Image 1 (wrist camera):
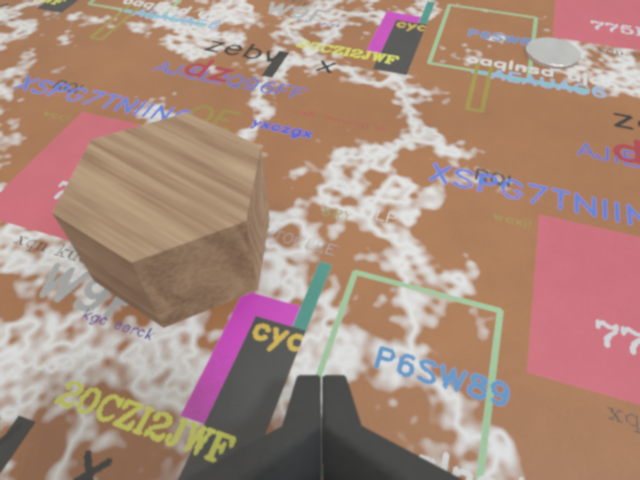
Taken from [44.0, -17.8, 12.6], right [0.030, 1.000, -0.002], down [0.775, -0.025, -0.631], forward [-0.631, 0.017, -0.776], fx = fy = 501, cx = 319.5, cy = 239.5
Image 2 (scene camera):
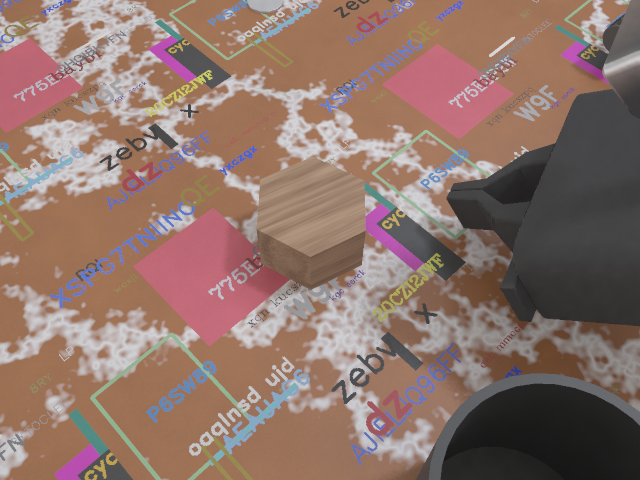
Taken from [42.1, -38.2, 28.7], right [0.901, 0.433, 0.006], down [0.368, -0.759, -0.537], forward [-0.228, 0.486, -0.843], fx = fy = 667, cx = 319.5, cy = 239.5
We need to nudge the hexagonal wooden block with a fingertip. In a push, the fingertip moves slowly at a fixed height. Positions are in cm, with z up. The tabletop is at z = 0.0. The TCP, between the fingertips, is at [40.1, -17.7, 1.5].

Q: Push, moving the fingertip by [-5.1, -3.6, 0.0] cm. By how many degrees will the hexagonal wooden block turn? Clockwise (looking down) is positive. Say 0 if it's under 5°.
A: 0
